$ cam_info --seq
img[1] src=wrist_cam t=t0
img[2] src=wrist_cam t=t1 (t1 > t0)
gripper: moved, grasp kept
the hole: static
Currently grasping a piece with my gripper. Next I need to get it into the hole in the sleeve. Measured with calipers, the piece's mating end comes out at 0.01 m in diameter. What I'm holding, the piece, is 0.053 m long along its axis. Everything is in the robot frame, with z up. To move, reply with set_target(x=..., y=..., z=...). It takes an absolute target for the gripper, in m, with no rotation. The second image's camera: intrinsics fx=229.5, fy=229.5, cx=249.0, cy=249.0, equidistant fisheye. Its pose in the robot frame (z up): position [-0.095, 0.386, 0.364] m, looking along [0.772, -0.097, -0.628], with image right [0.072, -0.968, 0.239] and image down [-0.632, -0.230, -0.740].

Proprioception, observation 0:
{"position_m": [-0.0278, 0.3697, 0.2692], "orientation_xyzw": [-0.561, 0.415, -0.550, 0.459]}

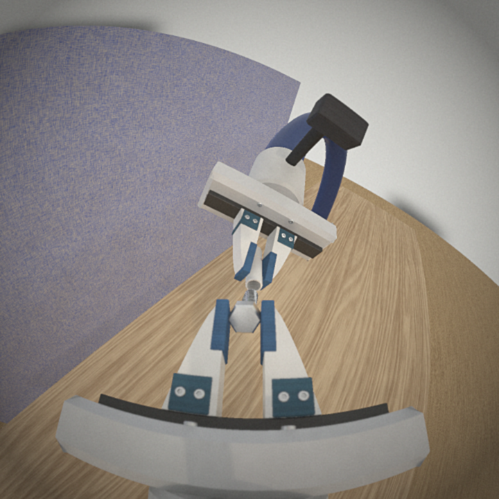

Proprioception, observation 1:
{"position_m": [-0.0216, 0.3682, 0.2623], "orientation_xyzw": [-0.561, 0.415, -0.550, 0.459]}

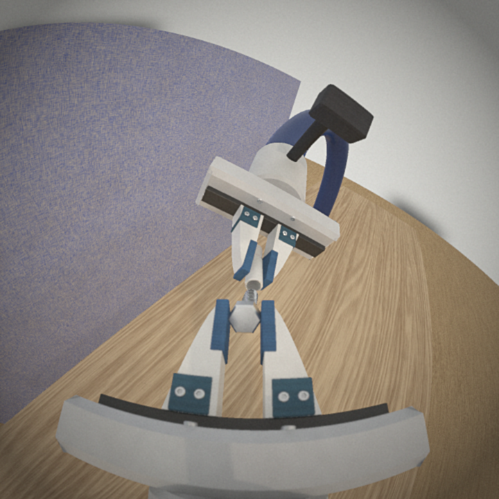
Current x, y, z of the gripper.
[-0.0216, 0.3682, 0.2623]
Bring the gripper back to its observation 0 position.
set_target(x=-0.0278, y=0.3697, z=0.2692)
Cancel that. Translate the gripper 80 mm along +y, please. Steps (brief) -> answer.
Now at [-0.0216, 0.3682, 0.2623]
Move by [0.0000, 0.0800, 0.0000]
x: -0.0216 + 0.0000 = -0.0216
y: 0.3682 + 0.0800 = 0.4482
z: 0.2623 + 0.0000 = 0.2623
So: set_target(x=-0.0216, y=0.4482, z=0.2623)
